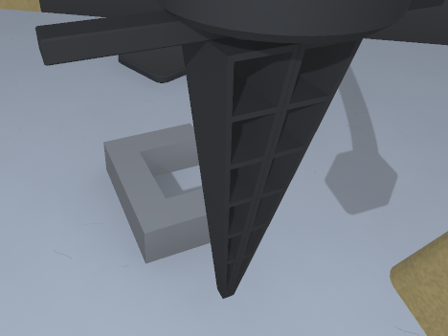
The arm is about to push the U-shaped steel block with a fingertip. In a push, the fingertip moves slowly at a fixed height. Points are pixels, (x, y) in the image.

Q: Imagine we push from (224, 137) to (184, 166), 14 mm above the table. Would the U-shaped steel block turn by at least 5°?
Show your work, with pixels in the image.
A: In the image, it goes mostly left.
The center of mass is at (162, 185).
The push's line passes through the center of mass.
Pushing left, through the center of mass, slides it with almost no turn.
Answer: No.
